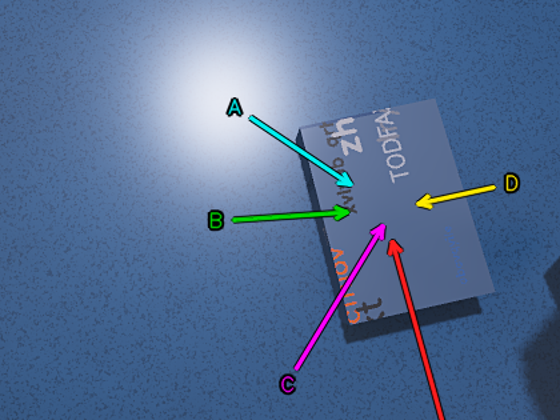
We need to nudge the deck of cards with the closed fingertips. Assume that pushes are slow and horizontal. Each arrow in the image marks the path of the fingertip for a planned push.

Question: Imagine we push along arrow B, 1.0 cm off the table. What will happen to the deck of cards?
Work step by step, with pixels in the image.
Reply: The push goes from (234, 220) to (346, 212).
In the image, it goes mostly right.
The center of mass is at (387, 210).
The push's line passes through the center of mass.
Pushing right, through the center of mass, slides it with almost no turn.
Answer: It slides along with almost no turn.
